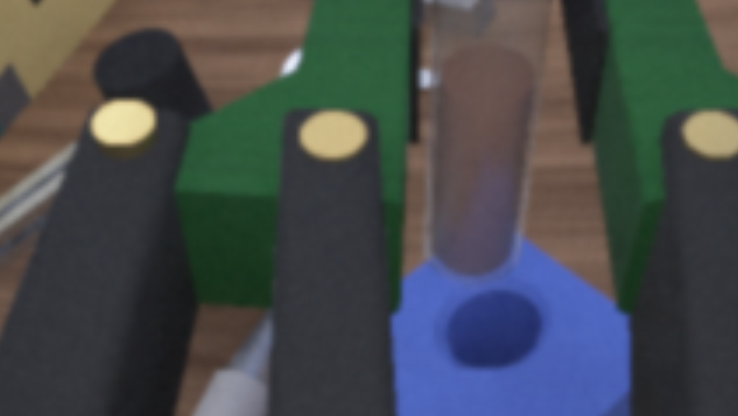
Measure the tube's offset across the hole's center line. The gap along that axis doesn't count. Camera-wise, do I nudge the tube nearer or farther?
nearer

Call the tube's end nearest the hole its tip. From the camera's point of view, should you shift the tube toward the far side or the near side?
The near side

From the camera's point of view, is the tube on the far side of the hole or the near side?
The far side

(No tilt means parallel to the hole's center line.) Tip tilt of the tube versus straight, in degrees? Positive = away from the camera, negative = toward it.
+3°

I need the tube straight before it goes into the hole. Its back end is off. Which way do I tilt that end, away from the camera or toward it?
Away from the camera.

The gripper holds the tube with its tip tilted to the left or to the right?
The tip is tilted to the left.

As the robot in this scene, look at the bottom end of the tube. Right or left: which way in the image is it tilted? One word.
left

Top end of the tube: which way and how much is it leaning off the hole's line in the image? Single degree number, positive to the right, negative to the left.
14°
